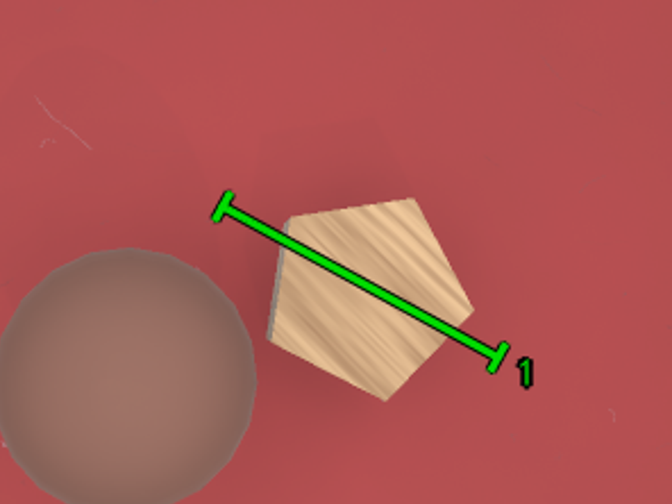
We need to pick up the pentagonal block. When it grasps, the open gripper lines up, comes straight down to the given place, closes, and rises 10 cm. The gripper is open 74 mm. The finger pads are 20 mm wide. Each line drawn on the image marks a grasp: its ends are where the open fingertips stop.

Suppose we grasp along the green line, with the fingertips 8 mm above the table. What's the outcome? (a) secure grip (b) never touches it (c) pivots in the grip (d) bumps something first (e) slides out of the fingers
a
